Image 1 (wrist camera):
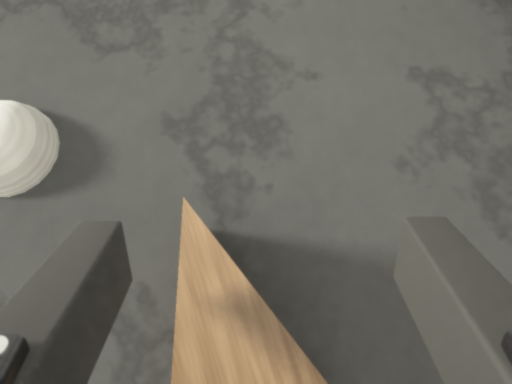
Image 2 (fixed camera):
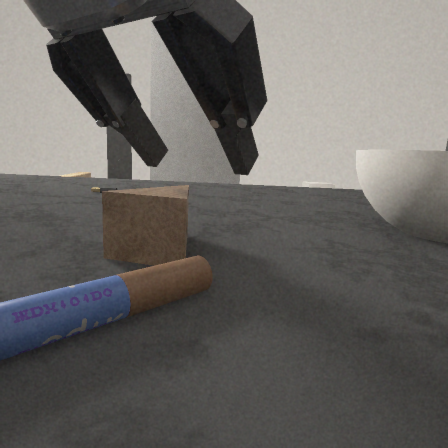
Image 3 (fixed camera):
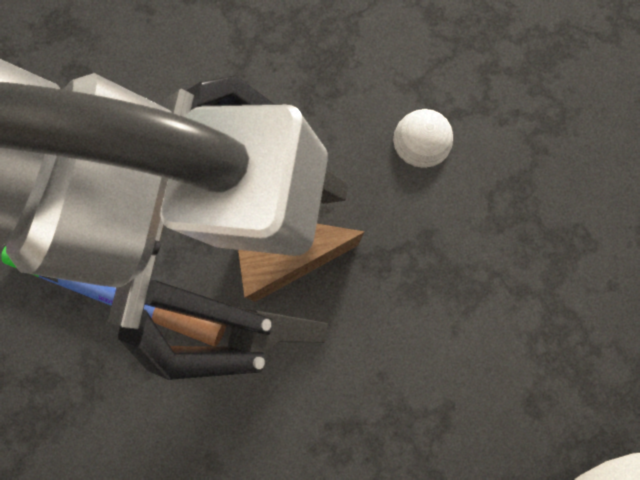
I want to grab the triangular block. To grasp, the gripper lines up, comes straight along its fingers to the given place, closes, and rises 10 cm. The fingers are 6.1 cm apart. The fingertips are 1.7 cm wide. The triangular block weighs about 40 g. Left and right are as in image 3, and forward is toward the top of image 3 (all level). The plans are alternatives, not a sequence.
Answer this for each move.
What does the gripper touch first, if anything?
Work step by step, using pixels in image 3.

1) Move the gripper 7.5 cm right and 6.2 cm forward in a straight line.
Path of the gripper's tip: [325, 260] to [464, 145]
Height above the table: 5.7 cm to 5.7 cm
Nothing is in the way.
Answer: Nothing

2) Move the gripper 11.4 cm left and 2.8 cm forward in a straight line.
Path of the gripper's tip: [325, 260] to [103, 205]
Height above the table: 5.7 cm to 5.7 cm
Nothing is in the way.
Answer: Nothing

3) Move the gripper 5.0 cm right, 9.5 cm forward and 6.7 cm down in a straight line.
Path of the gripper's tip: [325, 260] to [394, 142]
Height above the table: 5.7 cm to -1.1 cm
After 4.3 cm, a finger hits the triangular block at [317, 257].
Answer: The triangular block

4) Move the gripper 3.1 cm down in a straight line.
Path of the gripper's tip: [325, 260] to [324, 268]
Height above the table: 5.7 cm to 2.6 cm
Nothing is in the way.
Answer: Nothing
